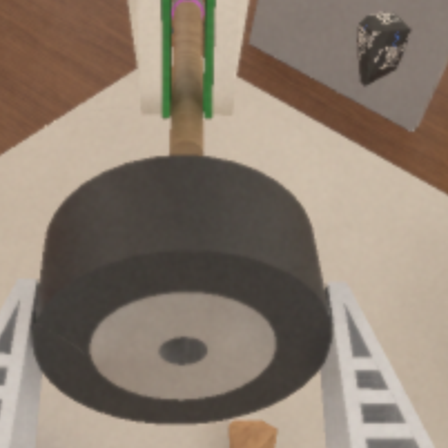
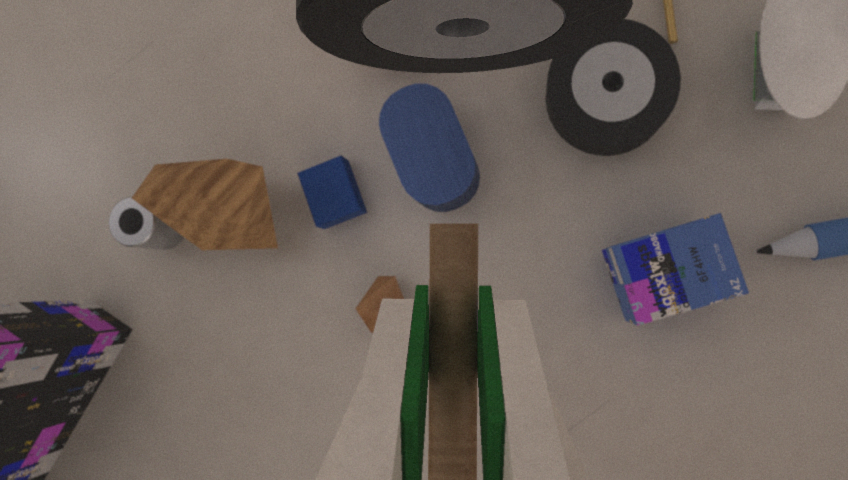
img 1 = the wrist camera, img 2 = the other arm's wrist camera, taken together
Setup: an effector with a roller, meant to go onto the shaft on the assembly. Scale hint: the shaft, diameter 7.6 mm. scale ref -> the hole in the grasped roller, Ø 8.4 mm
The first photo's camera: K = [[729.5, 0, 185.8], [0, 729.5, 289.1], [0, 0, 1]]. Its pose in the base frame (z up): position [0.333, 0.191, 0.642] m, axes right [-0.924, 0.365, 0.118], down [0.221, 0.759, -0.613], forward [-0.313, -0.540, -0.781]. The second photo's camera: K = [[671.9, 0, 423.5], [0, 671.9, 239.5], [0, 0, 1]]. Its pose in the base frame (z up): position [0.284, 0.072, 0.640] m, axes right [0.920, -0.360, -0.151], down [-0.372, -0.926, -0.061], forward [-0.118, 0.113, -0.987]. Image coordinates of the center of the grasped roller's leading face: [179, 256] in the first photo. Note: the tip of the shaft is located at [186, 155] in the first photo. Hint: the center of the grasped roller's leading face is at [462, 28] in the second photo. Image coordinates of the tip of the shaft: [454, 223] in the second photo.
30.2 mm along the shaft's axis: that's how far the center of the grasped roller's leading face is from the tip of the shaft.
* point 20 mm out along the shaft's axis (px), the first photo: [186, 217]
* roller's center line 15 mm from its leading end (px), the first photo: [182, 319]
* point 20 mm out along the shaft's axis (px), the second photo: [454, 93]
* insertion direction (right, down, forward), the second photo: [-0.01, 1.00, 0.02]
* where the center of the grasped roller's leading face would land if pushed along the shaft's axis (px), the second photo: [461, 223]
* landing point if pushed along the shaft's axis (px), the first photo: [181, 157]
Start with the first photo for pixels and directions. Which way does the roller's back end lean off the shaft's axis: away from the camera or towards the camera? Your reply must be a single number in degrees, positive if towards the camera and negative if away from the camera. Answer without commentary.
-3
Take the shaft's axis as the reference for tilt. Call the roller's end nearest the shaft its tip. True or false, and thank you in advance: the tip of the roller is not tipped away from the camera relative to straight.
True
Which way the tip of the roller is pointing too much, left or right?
It points too much to the left.
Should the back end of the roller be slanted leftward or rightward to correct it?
It should be slanted leftward.
